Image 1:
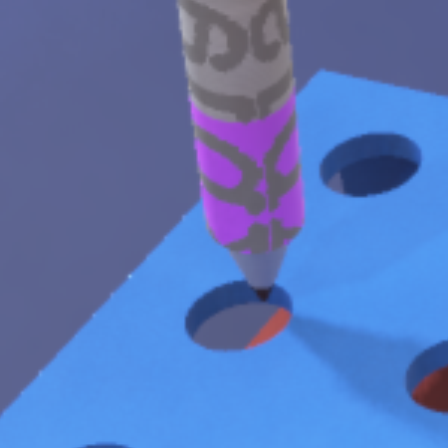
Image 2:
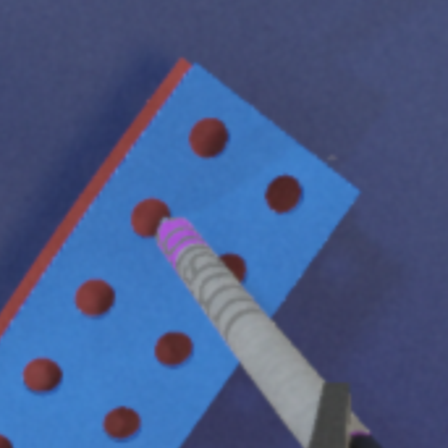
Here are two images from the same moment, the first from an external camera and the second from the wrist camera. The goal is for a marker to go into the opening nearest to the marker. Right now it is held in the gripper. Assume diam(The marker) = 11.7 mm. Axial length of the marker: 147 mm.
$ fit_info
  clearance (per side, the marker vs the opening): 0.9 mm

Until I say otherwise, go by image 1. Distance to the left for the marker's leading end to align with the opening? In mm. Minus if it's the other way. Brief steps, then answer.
Leading end at [264, 297], opening at [239, 315]
Gap along the axis ≈ 1.8 mm
Pushed straight in, it lands at [266, 309]
Its miss has a component of 28.5 px to the right
Scale that way ≈ 8.26 px/mm
Offset = 28.5 / 8.26 = 3.5 mm
Final answer: 3.5
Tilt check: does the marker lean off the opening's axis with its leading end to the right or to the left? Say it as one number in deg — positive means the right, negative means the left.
-5
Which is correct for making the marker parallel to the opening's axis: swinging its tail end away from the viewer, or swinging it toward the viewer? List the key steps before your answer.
Leading end at [264, 297]
30 mm back along its center line: [245, 120]
If it were straight, that would be at [213, 97]
The difference has a component of 25.9 px toward the viewer
At about 5.01 px/mm, that's 25.9 / 5.01 = 5.2 mm
Its tail end leans asin(5.2 / 30) = 10° that way, so its leading end points away from the viewer
Final answer: Away
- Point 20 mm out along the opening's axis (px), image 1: [205, 185]
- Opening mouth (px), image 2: [151, 219]
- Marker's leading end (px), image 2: [163, 219]
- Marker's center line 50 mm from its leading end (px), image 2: [211, 283]
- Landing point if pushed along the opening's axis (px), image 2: [162, 218]
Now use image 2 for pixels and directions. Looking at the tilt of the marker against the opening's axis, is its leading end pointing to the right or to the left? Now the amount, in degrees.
Left, 6 deg
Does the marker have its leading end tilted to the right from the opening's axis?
No
